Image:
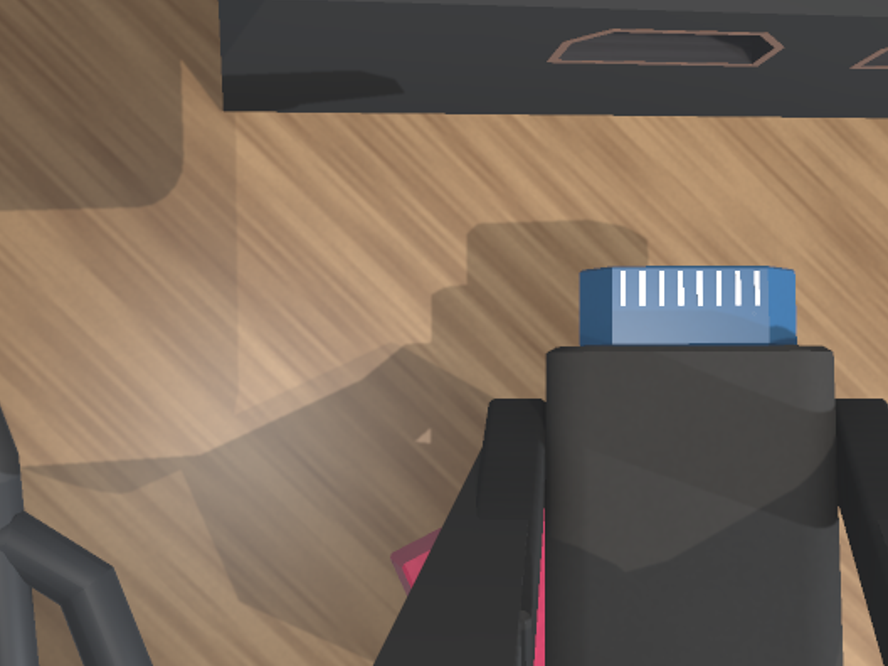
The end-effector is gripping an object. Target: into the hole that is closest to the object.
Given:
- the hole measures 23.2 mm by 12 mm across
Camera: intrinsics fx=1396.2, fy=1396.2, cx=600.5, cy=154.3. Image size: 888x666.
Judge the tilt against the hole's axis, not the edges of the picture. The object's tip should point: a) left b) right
a
